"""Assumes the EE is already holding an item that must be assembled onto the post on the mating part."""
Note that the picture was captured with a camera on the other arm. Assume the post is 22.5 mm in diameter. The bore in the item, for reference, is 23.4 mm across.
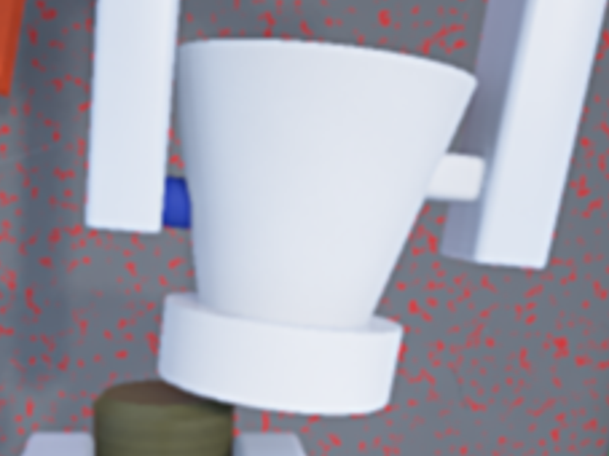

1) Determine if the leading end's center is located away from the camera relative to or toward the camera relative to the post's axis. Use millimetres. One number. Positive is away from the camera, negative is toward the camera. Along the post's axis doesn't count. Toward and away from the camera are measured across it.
-2.8
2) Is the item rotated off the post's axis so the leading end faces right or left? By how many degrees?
left, 6°
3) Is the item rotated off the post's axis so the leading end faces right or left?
left
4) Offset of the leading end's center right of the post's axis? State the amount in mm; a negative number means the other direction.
16.4
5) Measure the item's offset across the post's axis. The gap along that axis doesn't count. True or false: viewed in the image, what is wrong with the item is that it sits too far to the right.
True
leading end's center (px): [271, 384]
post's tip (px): [163, 391]
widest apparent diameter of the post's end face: 120 px
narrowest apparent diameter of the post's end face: 26 px
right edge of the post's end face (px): [223, 392]
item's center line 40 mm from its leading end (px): [316, 92]
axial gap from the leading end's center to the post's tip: 2.0 mm
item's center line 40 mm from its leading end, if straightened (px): [284, 90]
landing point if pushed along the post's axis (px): [270, 397]
